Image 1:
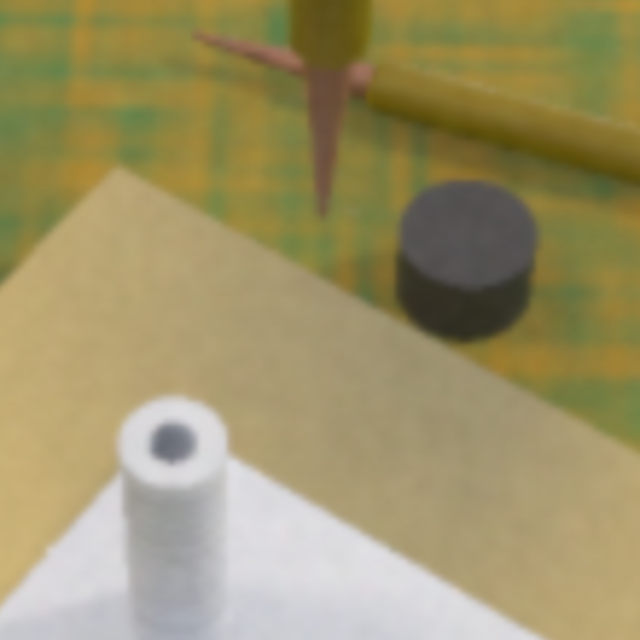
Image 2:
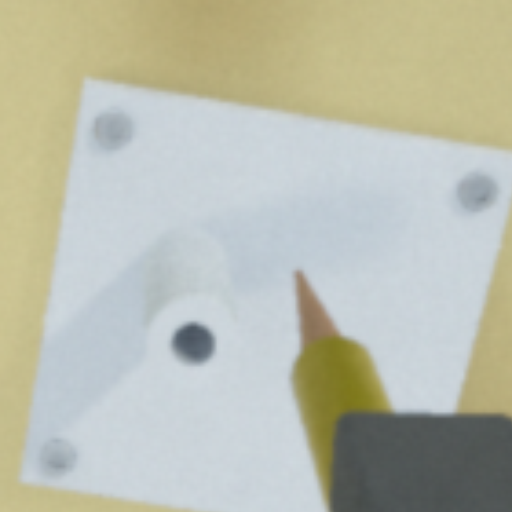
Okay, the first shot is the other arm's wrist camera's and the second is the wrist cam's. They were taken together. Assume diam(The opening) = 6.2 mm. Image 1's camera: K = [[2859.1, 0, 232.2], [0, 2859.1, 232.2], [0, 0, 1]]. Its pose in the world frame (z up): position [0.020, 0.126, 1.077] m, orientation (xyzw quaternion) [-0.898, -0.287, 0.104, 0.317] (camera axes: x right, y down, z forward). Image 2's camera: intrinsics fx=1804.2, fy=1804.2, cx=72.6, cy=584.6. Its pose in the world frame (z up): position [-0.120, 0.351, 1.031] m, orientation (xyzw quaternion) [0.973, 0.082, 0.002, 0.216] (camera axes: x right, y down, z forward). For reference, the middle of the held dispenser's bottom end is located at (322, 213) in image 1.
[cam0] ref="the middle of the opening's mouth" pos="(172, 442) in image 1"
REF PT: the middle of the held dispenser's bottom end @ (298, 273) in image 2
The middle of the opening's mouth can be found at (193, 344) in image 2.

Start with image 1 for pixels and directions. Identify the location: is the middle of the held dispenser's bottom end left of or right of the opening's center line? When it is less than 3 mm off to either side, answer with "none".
Right
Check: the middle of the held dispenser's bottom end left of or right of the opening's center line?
Right
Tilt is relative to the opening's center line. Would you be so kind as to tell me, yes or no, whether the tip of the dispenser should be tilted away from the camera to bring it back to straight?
No
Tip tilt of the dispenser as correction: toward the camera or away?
As correction, the tip should be tilted 4° toward the camera.
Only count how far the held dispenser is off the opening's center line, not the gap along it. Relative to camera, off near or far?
Far
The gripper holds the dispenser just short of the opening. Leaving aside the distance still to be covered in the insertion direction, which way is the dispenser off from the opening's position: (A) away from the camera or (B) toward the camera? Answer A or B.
A
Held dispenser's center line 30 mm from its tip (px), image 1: (328, 47)
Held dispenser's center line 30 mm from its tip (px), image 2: (331, 370)
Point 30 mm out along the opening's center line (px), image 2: (200, 419)
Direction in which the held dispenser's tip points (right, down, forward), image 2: [0.00, -0.48, 0.88]
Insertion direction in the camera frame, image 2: [0.03, -0.42, 0.91]
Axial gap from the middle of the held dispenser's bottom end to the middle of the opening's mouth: 29.3 mm
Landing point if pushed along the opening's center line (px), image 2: (279, 214)
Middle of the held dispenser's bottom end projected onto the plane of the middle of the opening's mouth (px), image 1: (318, 366)
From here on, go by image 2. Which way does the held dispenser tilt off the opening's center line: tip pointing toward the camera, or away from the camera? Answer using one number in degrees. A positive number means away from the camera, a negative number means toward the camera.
-4
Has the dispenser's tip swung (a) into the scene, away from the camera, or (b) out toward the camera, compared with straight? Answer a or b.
b
